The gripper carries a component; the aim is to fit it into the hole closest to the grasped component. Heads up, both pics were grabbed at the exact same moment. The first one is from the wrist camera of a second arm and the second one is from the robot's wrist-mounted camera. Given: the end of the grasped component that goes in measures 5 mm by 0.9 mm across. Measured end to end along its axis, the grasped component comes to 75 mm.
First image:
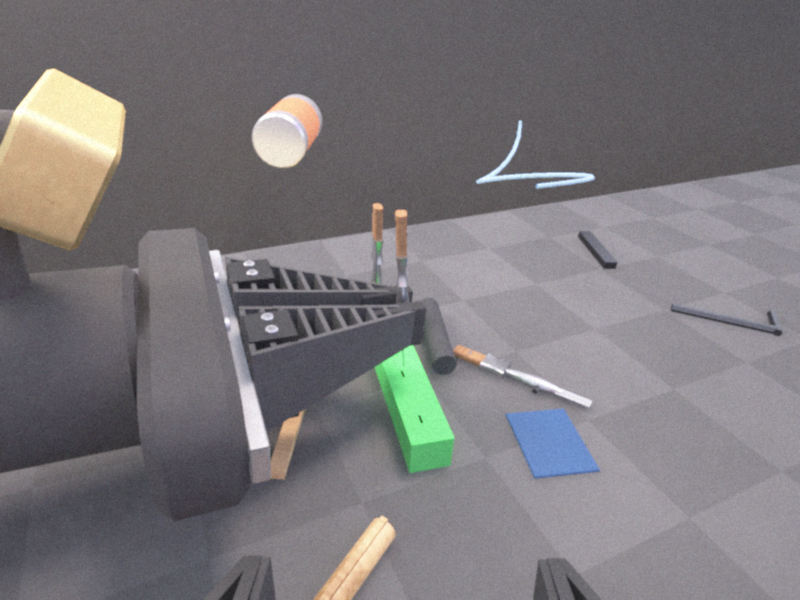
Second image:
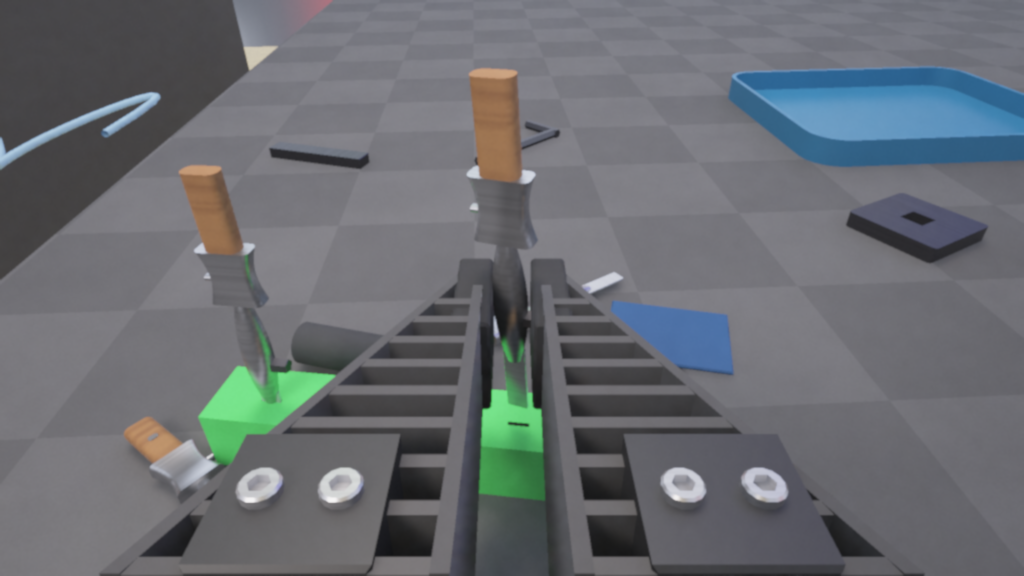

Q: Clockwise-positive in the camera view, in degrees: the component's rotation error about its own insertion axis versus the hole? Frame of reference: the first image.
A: 14°

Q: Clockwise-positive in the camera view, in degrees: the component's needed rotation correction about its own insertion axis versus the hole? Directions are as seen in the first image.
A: -14°

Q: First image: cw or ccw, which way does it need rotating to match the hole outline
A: ccw

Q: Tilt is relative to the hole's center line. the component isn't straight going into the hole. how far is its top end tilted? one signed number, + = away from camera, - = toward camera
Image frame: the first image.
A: +2°

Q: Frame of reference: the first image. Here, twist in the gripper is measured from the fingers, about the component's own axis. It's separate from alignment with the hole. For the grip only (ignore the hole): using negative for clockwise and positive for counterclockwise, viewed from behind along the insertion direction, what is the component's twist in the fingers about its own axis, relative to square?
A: -22°

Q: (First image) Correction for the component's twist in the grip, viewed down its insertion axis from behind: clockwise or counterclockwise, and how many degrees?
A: Counterclockwise 22°

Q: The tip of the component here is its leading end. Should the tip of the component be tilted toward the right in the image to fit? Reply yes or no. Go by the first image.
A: no

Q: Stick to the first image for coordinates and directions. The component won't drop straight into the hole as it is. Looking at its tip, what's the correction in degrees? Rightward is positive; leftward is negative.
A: -3°
